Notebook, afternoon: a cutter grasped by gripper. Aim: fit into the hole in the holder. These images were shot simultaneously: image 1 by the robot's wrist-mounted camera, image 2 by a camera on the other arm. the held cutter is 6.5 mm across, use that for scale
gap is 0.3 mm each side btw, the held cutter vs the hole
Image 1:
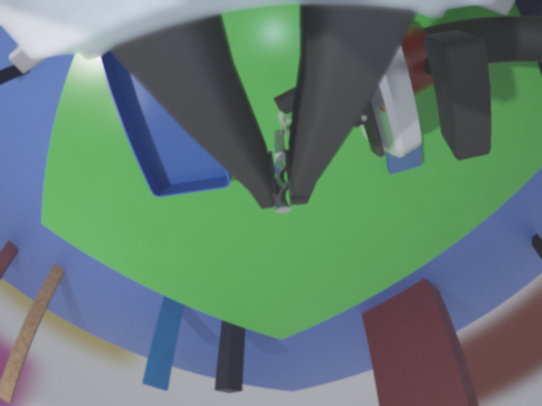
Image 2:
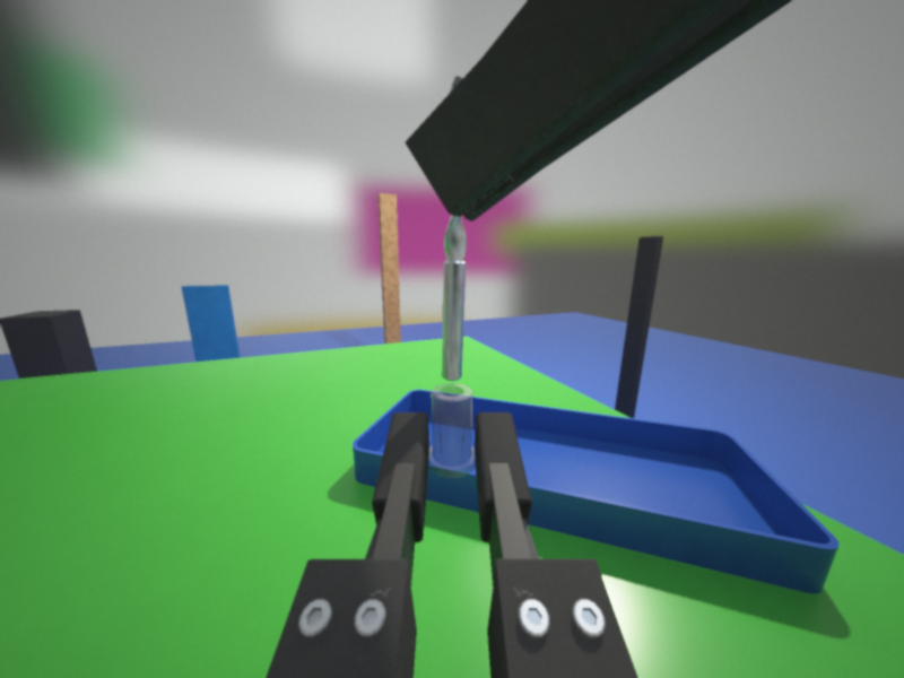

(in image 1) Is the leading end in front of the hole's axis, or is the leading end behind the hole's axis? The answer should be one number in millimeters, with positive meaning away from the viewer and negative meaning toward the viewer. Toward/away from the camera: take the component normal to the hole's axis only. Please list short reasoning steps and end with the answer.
Image 1: leading end at (278, 133), hole at (291, 127)
Image 2: leading end at (451, 378), hole at (451, 390)
Let g be the gap along the axis, d the offset away from image 1's camera, and s the offset to the right in image 1
s ≈ -8.8 mm
In image 1 it looks 1.5 mm out along the axis: 0.37 g + 0.93 d + 0.06 s = 1.5
In image 2 it looks 4.0 mm out along the axis: 0.91 g + 0.1 d - 0.41 s = 4.0
Solving: g = 0.2 mm, d = 2.1 mm
=> +2.1
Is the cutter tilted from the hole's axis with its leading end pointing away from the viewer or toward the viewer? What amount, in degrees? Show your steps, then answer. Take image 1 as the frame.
If it were straight, the cutter would be seen about 23° from end-on
It's seen about 22° from end-on
Its rear end leans 23 - 22 = 1° toward the viewer, so its leading end points away from the viewer
=> 1 degree away
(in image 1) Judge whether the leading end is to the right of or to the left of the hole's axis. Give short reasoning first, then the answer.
Leading end at (278, 133), hole at (291, 127)
Gap along the axis ≈ 0.2 mm
Pushed straight in, it lands at (278, 133)
Its miss has a component of 13.4 px to the left
Scale that way ≈ 1.52 px/mm
Offset = 13.4 / 1.52 = 8.8 mm
=> Left
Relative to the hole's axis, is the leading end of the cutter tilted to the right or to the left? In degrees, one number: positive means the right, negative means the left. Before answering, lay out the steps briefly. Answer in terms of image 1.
Leading end at (278, 133)
50 mm back along its center line: (281, 170)
If it were straight, that would be at (285, 171)
The difference has a component of 3.5 px to the left
At about 2.04 px/mm, that's 3.5 / 2.04 = 1.7 mm
Its rear end leans asin(1.7 / 50) = 2° that way, so its leading end points to the right
=> +2
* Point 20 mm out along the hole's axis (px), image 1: (294, 139)
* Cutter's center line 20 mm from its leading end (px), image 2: (453, 316)
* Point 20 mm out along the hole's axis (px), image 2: (451, 323)
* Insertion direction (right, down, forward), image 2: [0.00, 0.96, 0.27]
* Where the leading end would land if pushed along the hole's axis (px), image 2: (451, 378)
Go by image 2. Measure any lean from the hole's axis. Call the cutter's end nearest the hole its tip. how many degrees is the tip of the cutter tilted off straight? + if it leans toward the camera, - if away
+2°
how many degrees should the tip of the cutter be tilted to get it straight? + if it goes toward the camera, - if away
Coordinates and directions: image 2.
-2°
